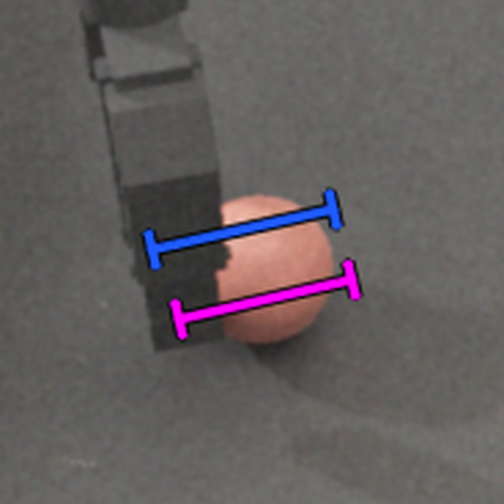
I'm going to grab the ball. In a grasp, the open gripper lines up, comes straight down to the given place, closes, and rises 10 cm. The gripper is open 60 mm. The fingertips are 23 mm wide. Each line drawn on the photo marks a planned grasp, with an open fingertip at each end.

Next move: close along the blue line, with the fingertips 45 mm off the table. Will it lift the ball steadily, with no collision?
No.
